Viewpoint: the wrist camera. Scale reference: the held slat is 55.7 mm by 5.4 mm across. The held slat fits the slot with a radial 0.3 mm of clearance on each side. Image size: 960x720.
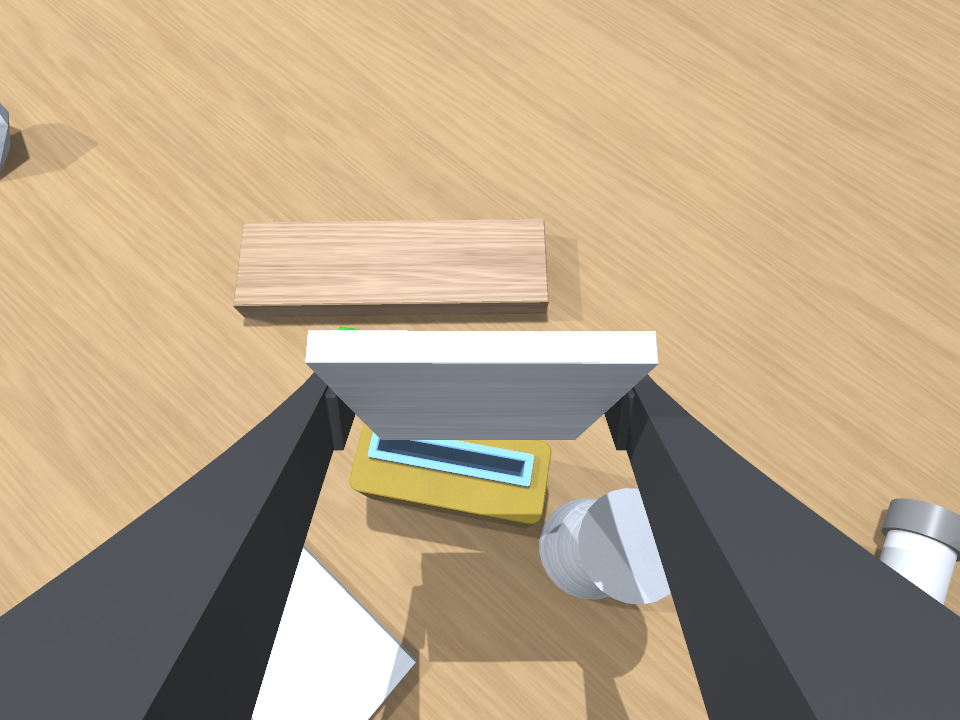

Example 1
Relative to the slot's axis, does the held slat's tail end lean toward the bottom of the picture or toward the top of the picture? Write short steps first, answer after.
Lower end at (478, 430)
50 mm back along its center line: (480, 391)
If it were straight, that would be at (477, 383)
The difference has a component of 7.6 px toward the bottom of the picture
At about 4.62 px/mm, that's 7.6 / 4.62 = 1.6 mm
Its tail end leans asin(1.6 / 50) = 2° that way, so its lower end points toward the top of the picture
=> Down
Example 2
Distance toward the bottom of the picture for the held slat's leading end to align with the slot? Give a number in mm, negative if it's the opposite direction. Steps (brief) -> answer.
Lower end at (478, 430), slot at (450, 455)
Gap along the axis ≈ 57.7 mm
Pushed straight in, it lands at (478, 460)
Its miss has a component of 5.2 px toward the bottom of the picture
Scale that way ≈ 2.63 px/mm
Offset = 5.2 / 2.63 = 2.0 mm
=> -2.0
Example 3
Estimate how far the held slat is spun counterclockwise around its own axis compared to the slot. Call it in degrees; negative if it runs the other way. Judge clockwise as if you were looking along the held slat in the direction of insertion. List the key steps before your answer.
Across its lower end, its midline runs from (381, 430) to (574, 431)
Matched to the slot, that would run from (383, 413) to (573, 448)
So it's rolled about 10° counterclockwise
=> +10
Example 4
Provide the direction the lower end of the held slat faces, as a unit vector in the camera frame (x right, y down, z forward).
[-0.01, 0.28, 0.96]
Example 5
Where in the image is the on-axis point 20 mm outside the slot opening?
(448, 446)
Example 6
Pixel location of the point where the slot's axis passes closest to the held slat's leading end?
(441, 424)
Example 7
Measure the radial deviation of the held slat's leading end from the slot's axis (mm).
10.7
